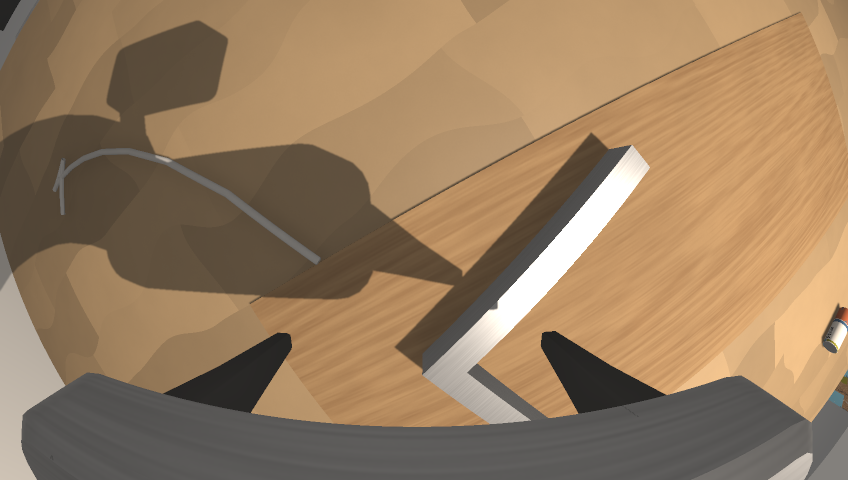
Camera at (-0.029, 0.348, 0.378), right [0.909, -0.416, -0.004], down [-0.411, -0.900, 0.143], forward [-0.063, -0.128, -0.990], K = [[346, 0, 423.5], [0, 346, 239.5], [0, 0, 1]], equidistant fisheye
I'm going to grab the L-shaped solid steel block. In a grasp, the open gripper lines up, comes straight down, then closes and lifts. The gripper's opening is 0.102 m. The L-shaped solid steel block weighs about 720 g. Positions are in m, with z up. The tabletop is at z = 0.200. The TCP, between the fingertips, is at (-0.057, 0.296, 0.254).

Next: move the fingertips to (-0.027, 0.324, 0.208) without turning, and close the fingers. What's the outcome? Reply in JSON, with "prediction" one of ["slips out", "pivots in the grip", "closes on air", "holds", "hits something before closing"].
{"prediction": "hits something before closing"}

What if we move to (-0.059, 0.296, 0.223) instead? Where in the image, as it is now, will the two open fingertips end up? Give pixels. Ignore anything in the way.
(310, 316) and (517, 315)

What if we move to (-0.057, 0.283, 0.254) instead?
(307, 367) and (550, 364)

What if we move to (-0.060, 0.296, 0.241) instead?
(296, 330) and (526, 330)

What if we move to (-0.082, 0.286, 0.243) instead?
(268, 364) and (489, 370)

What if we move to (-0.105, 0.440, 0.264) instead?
(99, 103) and (270, 54)

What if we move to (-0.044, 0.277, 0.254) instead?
(340, 369) and (581, 360)
